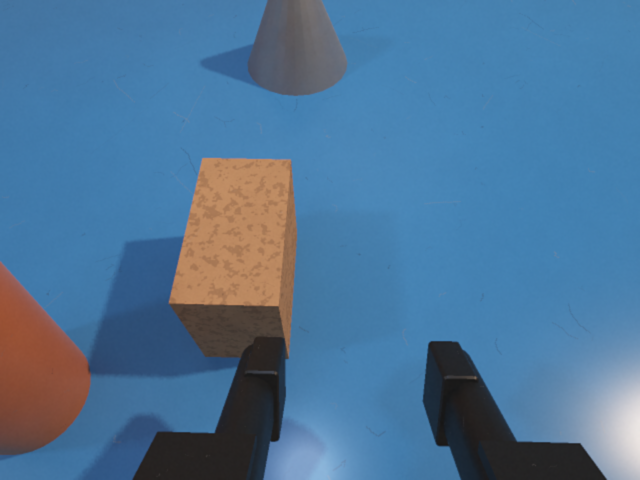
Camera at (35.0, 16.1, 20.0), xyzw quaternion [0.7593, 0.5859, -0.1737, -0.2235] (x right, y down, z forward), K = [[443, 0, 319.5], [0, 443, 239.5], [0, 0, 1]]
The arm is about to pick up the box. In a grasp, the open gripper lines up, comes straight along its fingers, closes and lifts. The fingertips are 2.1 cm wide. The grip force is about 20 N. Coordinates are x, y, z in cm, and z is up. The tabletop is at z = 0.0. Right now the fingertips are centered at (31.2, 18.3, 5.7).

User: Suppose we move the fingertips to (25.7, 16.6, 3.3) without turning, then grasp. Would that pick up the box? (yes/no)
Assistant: no

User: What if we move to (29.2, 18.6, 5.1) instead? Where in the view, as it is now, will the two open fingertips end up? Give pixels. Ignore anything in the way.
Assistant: (283, 316) and (408, 319)

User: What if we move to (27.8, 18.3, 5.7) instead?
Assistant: (265, 279) and (389, 282)

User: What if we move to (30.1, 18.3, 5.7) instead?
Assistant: (278, 337) and (412, 341)
